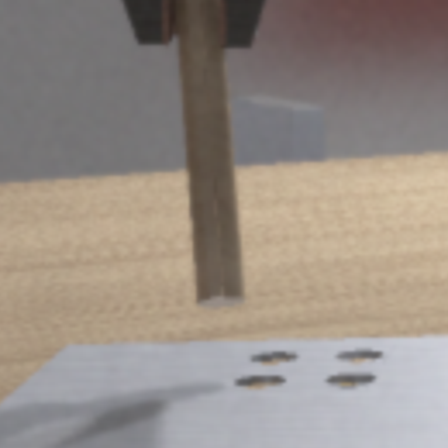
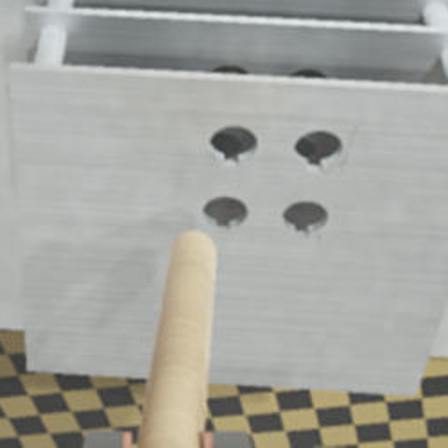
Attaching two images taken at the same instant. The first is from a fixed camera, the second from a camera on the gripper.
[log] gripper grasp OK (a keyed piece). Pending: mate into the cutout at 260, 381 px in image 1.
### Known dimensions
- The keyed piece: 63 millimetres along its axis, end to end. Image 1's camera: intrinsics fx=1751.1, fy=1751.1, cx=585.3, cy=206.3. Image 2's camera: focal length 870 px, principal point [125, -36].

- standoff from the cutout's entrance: 13 mm
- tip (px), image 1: [221, 302]
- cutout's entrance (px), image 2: [225, 212]

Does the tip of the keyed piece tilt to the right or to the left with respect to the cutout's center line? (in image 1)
right
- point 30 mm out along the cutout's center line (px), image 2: [232, 354]
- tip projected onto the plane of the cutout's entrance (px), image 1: [224, 377]

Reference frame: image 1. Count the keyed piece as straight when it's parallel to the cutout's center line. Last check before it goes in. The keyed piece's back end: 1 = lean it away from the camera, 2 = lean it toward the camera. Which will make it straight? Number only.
2

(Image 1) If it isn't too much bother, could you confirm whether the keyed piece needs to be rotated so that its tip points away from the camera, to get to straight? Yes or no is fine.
Yes
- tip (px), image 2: [193, 252]

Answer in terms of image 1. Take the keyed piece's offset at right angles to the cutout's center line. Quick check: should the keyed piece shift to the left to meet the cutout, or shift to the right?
It should shift to the right.

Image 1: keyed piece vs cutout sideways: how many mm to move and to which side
6 mm, right
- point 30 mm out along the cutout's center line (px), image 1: [253, 205]
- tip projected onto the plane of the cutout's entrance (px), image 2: [192, 197]
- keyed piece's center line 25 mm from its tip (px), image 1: [210, 161]
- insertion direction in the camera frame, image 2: [0.05, -0.53, 0.84]

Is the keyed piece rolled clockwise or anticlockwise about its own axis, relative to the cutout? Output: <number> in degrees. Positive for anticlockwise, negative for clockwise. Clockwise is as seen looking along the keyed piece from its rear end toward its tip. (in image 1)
1

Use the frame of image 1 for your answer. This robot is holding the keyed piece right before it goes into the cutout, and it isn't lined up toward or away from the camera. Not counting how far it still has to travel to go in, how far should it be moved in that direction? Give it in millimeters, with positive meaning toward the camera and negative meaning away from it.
+5 mm

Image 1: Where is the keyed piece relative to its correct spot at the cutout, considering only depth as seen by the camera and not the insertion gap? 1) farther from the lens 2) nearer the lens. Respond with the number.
1
